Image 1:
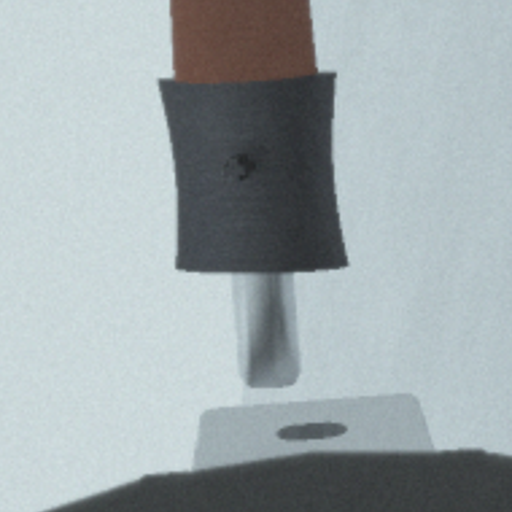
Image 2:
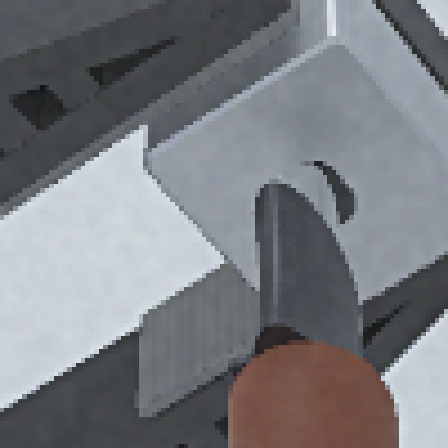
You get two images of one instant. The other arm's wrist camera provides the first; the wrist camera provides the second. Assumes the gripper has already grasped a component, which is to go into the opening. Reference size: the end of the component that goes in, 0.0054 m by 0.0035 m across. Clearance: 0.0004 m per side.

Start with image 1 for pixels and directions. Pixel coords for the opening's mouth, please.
(311, 431)
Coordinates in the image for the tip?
(270, 382)
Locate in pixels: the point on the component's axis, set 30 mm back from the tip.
(241, 26)
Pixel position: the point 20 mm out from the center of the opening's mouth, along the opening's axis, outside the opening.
(294, 202)
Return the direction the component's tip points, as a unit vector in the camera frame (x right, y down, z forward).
[0.06, 0.96, 0.27]
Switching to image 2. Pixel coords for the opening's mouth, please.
(319, 194)
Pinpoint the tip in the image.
(306, 189)
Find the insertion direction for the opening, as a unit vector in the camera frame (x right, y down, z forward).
[-0.04, -0.57, 0.82]
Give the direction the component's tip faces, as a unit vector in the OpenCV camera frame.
[-0.04, -0.57, 0.82]
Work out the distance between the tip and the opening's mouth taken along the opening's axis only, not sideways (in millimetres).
4 mm
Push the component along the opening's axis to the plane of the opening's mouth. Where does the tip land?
(305, 157)
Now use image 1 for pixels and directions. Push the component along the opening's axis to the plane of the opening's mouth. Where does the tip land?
(274, 430)
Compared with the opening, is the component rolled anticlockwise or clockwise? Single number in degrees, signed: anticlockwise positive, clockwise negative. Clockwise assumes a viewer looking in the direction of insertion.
-16
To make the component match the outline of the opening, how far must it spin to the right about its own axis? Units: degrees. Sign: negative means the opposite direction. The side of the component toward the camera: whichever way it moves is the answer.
+16
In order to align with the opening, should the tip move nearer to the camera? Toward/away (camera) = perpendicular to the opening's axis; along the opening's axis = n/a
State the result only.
Yes
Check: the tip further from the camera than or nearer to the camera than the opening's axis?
Further
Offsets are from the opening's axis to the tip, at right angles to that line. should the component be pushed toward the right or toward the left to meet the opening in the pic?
toward the right
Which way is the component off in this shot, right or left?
It's off to the left.
